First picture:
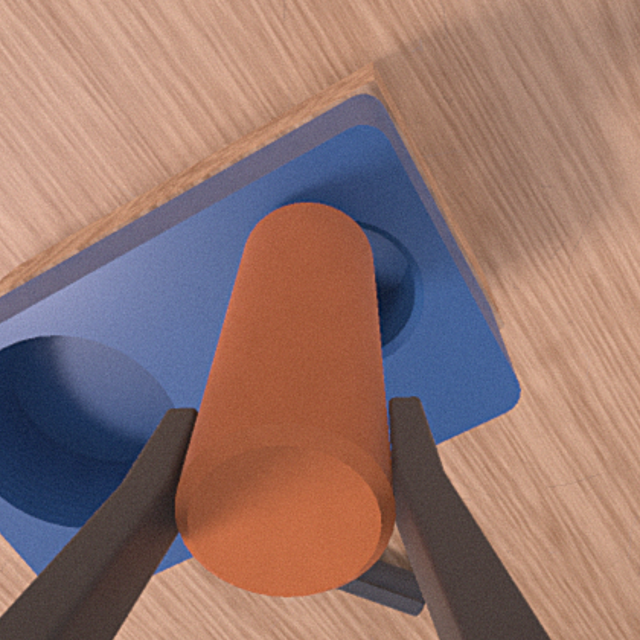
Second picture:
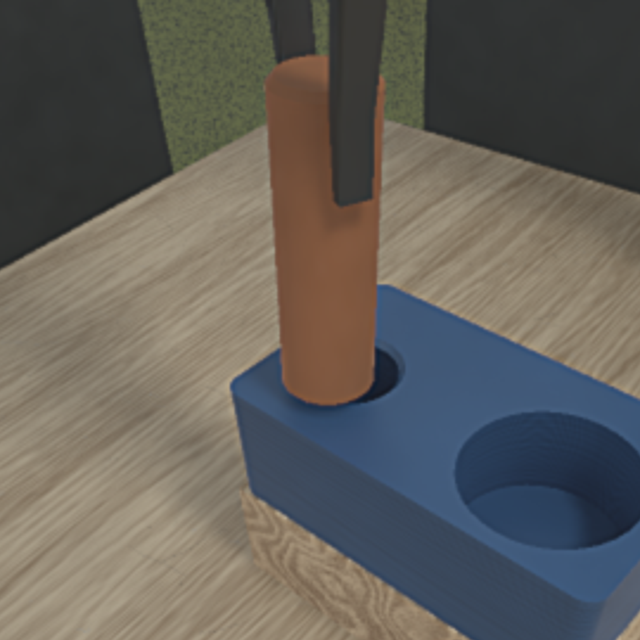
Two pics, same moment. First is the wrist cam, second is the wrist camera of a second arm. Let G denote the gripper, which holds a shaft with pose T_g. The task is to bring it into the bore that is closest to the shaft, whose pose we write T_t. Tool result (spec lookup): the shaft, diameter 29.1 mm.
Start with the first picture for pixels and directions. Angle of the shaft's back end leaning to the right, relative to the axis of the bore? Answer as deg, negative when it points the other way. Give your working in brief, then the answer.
Leading end at [308, 261]
50 mm back along its center line: [298, 374]
If it were straight, that would be at [290, 357]
The difference has a component of 9.8 px to the right
At about 5.87 px/mm, that's 9.8 / 5.87 = 1.7 mm
Its back end leans asin(1.7 / 50) = 2° that way, so its leading end points to the left
Answer: 2

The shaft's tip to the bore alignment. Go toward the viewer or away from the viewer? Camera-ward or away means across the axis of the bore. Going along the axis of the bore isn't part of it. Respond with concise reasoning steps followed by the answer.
The first picture: leading end at [308, 261], bore at [344, 297]
The second picture: leading end at [328, 381], bore at [349, 368]
Let g be the gap along the axis, d the offset away from the first picture's camera, and s the offset to the right in the first picture
s ≈ -9.2 mm
In the first picture it looks -7.5 mm out along the axis: 0.37 g + 0.93 d + 0.06 s = -7.5
In the second picture it looks -3.7 mm out along the axis: 0.79 g + 0.11 d + 0.6 s = -3.7
Solving: g = 3.5 mm, d = -8.9 mm
Answer: away

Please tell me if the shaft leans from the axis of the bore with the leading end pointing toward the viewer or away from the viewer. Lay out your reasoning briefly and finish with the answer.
If it were straight, the shaft would be seen about 19° from end-on
It's seen about 23° from end-on
Its back end leans 23 - 19 = 4° away from the viewer, so its leading end points toward the viewer
Answer: toward
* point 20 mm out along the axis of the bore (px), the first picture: [342, 331]
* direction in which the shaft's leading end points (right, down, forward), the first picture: [-0.01, -0.45, 0.89]
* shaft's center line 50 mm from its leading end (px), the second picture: [326, 229]
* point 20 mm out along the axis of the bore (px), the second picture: [346, 316]
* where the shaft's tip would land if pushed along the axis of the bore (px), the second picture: [328, 389]
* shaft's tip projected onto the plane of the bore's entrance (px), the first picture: [309, 256]

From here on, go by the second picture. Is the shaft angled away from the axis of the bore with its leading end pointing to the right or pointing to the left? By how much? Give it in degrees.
left, 3°
